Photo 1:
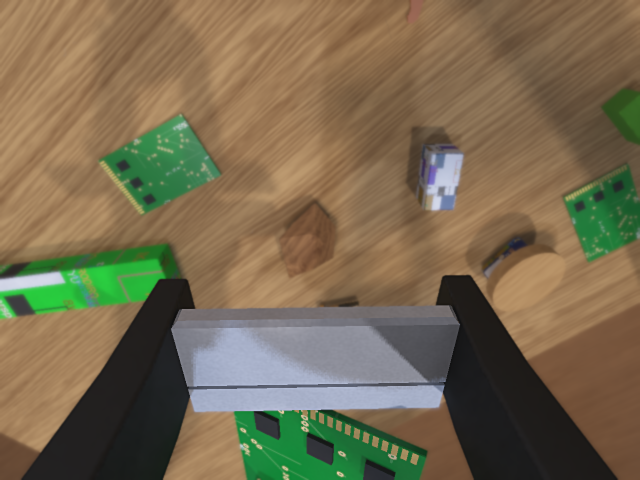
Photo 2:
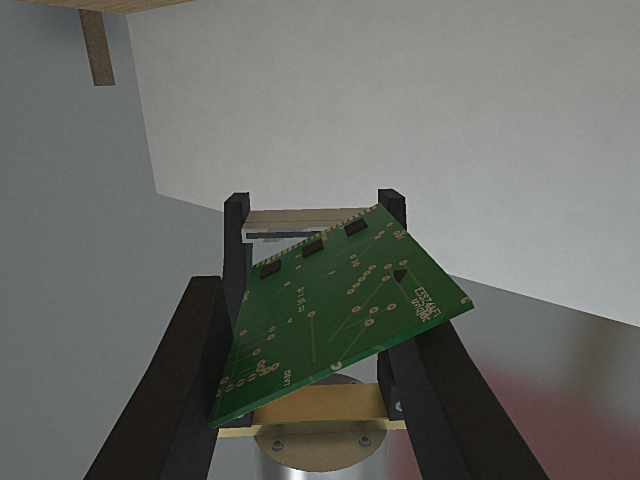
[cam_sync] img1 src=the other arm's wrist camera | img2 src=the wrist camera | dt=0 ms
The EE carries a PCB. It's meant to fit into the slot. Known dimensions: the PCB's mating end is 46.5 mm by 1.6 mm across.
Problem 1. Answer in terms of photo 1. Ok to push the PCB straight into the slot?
Not yet. Twist the PCB 25.7° clockwise, as seen from its rear end. Then push it straight in.
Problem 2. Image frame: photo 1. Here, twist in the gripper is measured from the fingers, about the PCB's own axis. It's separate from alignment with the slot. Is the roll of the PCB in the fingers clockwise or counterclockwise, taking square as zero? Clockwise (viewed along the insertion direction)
counterclockwise
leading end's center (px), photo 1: [317, 406]
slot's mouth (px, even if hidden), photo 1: [317, 399]
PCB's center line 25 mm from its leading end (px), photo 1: [317, 466]
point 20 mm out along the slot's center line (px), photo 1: [317, 453]
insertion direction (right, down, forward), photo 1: [0.00, -0.85, -0.52]
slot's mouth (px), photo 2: [316, 234]
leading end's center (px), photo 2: [316, 236]
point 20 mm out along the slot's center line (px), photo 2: [318, 256]
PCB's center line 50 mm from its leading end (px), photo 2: [327, 308]
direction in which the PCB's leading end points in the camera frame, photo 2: [-0.05, -0.31, 0.95]
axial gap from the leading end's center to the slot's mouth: 0.0026 m
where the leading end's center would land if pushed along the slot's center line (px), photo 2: [316, 233]
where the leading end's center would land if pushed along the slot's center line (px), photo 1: [317, 398]
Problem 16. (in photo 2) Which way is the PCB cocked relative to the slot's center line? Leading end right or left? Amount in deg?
left, 0.9°
